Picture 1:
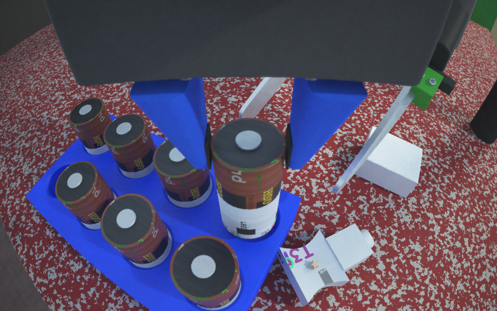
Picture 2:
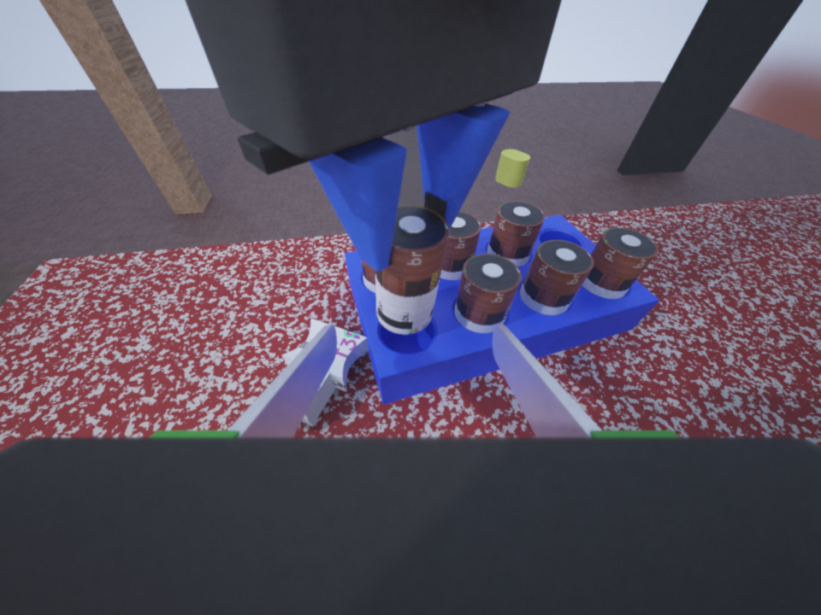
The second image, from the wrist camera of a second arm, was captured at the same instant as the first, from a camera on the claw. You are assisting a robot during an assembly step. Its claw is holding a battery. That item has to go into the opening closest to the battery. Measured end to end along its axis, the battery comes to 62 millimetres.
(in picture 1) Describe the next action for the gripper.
Tilt the battery's rear end 4.1 deg nearer to the camera, pivoting on its lower end. Move the battery 2 mm to the right and 5 mm further from the camera. Then slide it straight in.
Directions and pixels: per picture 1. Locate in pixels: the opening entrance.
[251, 215]
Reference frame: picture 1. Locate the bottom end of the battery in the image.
[248, 214]
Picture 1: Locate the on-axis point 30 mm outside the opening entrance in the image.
[252, 191]
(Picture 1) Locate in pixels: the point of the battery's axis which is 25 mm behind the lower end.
[248, 190]
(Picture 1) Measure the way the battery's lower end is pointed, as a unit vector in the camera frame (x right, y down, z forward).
[0.01, 0.68, 0.73]
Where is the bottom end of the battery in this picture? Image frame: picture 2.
[404, 311]
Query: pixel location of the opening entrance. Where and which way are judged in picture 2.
[407, 328]
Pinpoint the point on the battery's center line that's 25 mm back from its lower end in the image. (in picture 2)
[407, 282]
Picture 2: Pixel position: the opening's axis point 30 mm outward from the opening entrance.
[408, 294]
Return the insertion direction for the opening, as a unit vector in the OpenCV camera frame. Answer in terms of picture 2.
[-0.03, 0.65, 0.76]
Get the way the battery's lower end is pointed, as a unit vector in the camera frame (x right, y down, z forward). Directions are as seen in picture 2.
[-0.08, 0.62, 0.78]
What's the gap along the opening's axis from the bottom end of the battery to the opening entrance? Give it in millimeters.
11 mm
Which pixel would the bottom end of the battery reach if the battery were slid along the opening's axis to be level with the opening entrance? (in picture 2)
[404, 323]
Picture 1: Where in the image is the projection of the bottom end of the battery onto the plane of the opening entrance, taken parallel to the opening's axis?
[248, 222]
